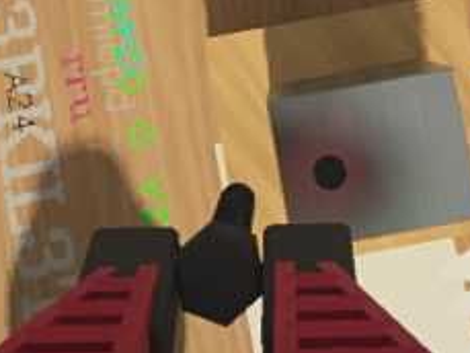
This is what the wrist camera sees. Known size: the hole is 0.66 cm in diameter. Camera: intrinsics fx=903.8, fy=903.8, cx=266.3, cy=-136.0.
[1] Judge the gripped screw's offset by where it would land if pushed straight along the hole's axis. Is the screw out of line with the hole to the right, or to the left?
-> left
